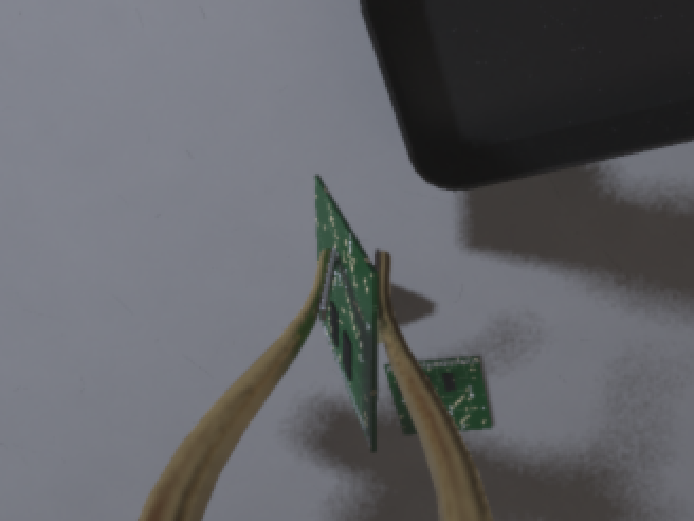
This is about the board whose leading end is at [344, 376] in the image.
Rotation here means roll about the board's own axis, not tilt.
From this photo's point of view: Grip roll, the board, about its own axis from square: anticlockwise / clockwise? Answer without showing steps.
Anticlockwise
